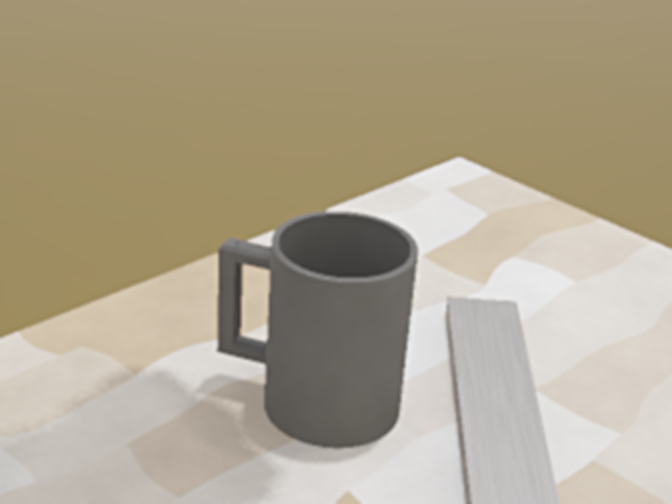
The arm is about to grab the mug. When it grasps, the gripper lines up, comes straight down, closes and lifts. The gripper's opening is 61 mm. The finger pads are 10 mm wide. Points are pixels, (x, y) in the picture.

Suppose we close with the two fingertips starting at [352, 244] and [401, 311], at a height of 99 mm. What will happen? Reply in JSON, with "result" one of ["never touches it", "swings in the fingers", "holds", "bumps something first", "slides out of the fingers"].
{"result": "never touches it"}
